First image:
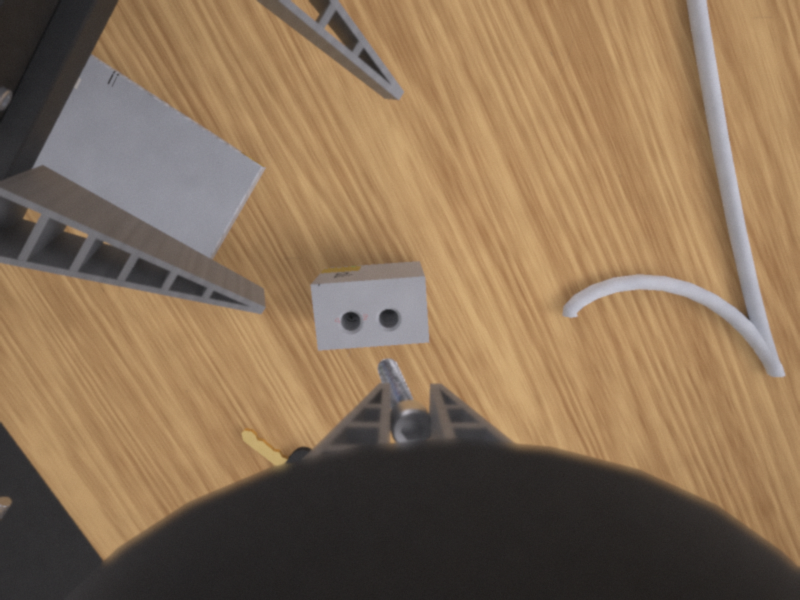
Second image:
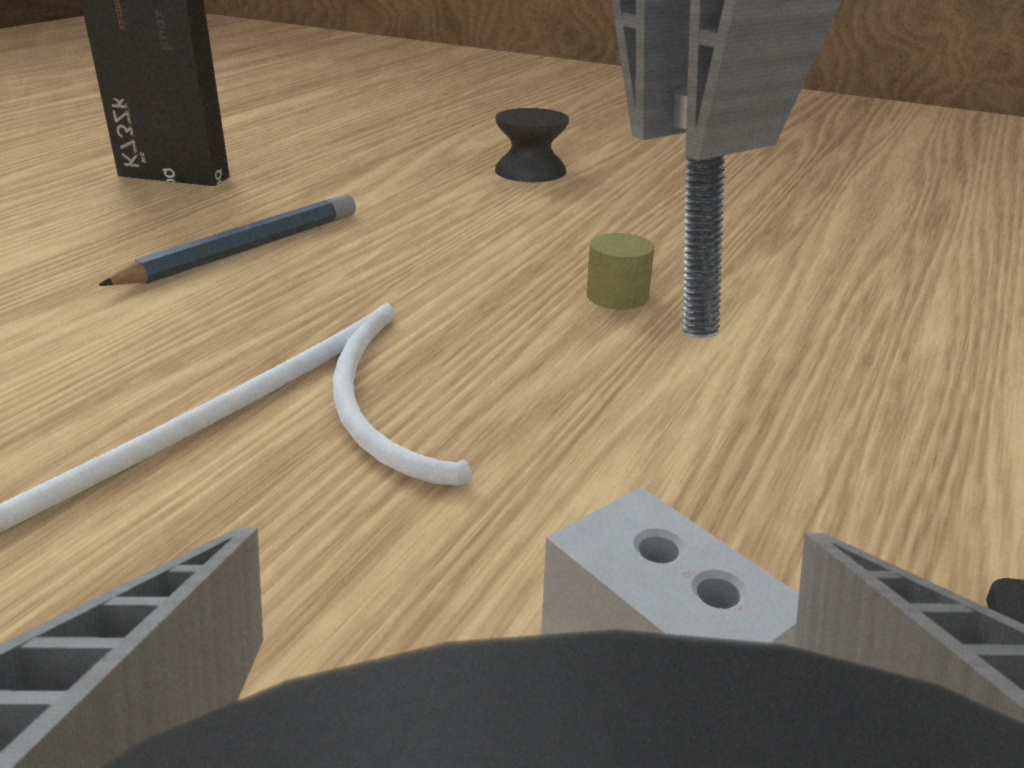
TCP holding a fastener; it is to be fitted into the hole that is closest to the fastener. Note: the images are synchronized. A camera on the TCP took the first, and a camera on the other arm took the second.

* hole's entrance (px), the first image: [388, 319]
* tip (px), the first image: [387, 367]
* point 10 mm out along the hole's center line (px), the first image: [388, 326]
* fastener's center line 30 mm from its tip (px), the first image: [406, 414]
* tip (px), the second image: [700, 332]
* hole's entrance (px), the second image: [659, 545]
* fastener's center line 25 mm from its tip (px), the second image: [705, 174]
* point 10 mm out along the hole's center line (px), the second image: [665, 502]
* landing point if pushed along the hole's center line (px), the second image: [671, 539]
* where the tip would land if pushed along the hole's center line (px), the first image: [388, 327]
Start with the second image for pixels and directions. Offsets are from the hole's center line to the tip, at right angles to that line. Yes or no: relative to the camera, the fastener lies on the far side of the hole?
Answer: Yes
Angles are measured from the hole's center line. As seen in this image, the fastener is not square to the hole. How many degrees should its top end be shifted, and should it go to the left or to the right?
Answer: 6 degrees, to the right
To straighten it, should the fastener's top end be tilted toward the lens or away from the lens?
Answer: Toward the lens, 7 degrees.
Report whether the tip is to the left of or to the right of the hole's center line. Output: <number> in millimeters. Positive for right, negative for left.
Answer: 2
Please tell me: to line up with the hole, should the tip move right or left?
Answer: left
